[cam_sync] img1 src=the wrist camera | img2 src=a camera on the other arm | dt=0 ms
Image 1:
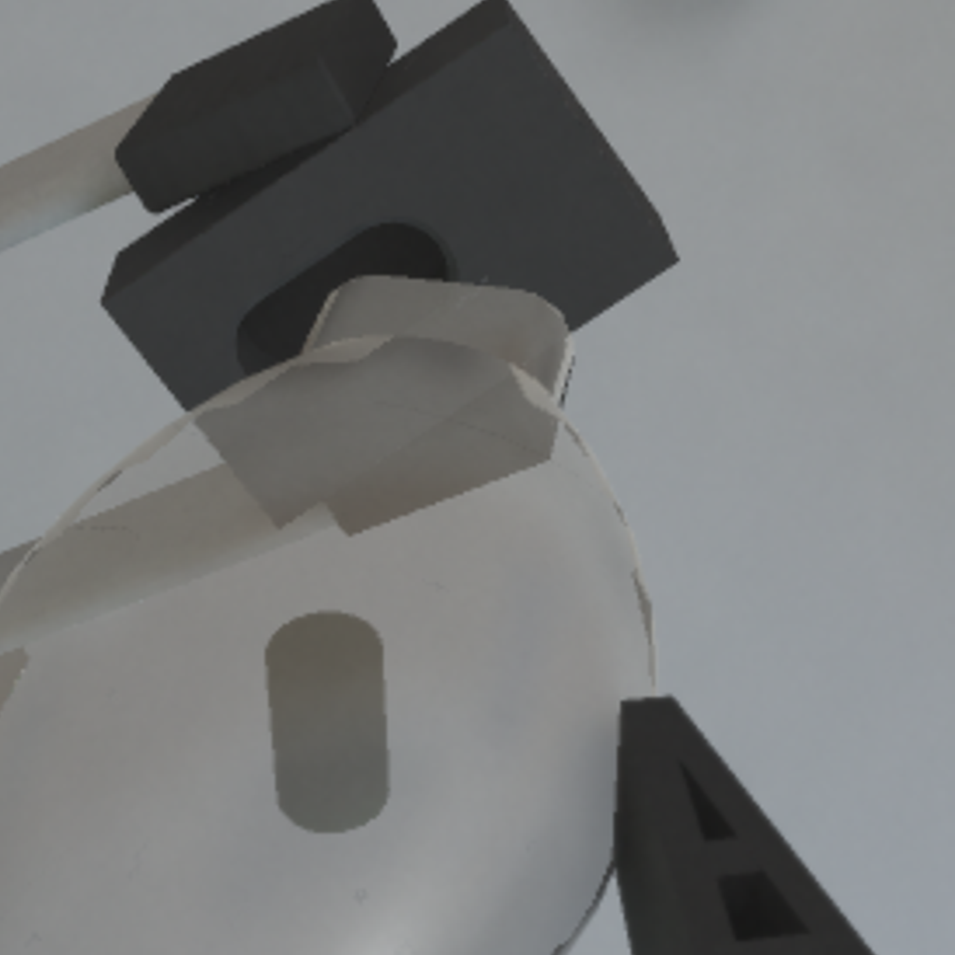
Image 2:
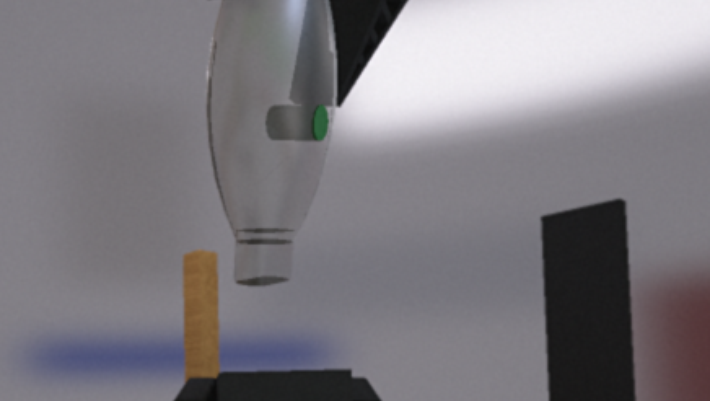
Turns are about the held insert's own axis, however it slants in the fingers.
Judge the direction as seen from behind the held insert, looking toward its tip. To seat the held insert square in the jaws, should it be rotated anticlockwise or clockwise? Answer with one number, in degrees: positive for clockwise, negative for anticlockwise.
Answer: 0

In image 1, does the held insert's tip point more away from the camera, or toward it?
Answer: Away
